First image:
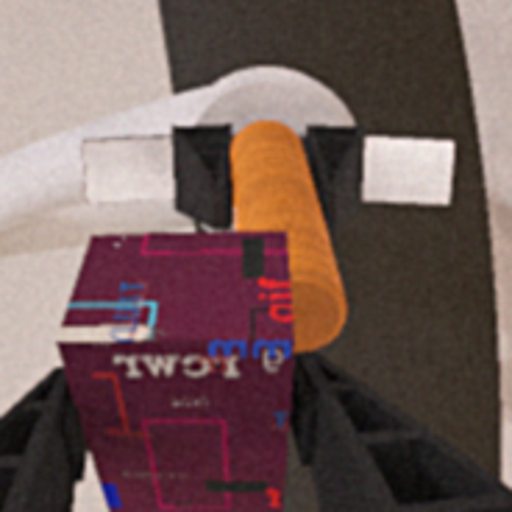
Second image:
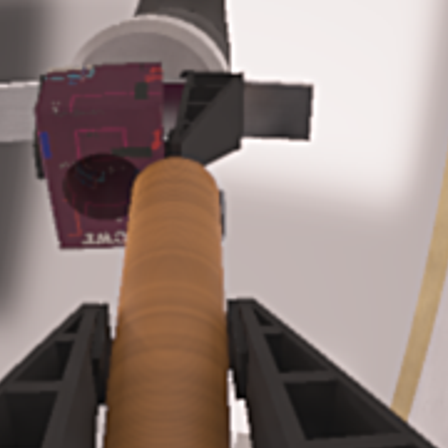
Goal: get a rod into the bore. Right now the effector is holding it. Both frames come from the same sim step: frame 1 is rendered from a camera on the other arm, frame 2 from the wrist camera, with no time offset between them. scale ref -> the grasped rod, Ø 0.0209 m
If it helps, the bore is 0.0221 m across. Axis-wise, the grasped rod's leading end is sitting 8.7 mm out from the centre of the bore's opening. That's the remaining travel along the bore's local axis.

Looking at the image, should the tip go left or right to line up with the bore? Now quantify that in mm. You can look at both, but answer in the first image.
left, 19 mm
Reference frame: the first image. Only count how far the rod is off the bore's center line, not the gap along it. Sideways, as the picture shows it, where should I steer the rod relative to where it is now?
Further left
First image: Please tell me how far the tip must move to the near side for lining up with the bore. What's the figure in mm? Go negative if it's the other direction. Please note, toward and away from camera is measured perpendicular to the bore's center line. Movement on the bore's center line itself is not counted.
+4
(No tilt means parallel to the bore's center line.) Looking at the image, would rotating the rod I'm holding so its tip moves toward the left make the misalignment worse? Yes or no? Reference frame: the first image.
No
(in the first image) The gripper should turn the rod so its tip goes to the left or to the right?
So the tip goes to the left.
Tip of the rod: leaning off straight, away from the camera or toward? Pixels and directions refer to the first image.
Toward
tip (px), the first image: [294, 318]
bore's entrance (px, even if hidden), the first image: [194, 332]
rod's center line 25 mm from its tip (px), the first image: [283, 249]
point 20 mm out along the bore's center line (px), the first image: [201, 266]
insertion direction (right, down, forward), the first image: [-0.03, 0.74, -0.68]
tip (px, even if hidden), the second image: [176, 191]
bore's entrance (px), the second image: [103, 188]
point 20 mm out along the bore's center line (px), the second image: [98, 237]
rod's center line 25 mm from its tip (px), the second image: [173, 257]
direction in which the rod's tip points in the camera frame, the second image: [-0.01, -0.73, 0.68]
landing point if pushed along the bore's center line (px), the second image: [175, 171]
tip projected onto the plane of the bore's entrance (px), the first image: [296, 349]
